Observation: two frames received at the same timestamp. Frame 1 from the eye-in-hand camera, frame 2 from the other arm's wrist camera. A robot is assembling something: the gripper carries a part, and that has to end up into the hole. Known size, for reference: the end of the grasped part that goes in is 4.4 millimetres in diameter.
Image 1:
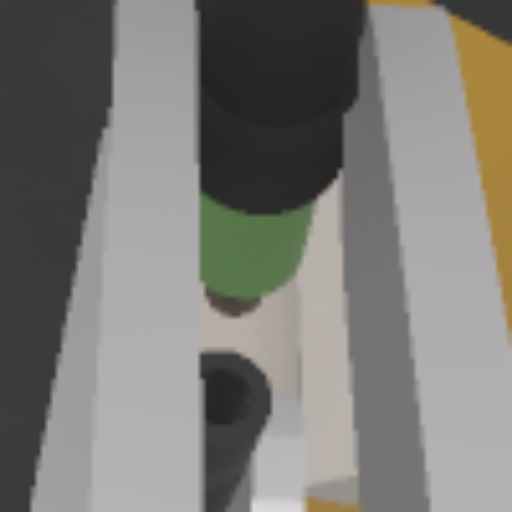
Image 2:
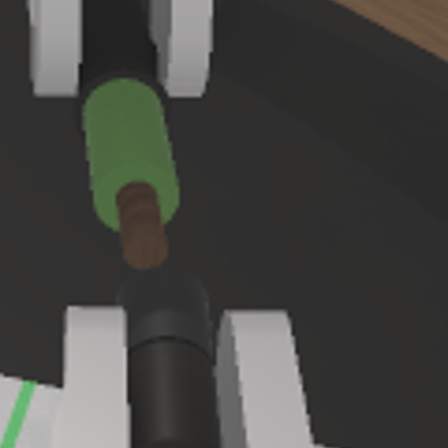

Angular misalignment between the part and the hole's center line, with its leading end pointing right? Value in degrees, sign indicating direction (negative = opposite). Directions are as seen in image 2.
3.8
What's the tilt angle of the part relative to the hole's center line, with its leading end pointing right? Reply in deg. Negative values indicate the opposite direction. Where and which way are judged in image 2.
3.8
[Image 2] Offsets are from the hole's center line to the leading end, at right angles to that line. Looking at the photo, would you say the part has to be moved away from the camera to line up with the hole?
No
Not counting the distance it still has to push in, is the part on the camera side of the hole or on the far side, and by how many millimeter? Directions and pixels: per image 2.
On the far side, 3.6 mm.
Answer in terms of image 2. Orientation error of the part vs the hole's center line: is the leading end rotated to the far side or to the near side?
far side
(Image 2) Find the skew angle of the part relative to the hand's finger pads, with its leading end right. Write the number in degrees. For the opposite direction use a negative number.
-0.1
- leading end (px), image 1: (234, 290)
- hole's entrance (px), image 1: (221, 396)
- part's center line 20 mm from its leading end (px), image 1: (253, 178)
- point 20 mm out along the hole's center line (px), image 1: (257, 299)
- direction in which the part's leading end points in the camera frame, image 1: [-0.01, 0.50, 0.87]
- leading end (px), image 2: (145, 253)
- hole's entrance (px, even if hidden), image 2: (161, 301)
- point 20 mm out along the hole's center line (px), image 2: (153, 182)
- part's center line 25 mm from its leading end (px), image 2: (123, 120)
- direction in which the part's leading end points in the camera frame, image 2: [0.04, 0.61, -0.79]
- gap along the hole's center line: 12.9 mm
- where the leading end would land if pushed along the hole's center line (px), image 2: (150, 333)
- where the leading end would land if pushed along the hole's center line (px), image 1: (212, 353)
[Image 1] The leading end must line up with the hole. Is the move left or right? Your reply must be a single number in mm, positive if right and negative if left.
1.9
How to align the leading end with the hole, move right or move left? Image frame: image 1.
right
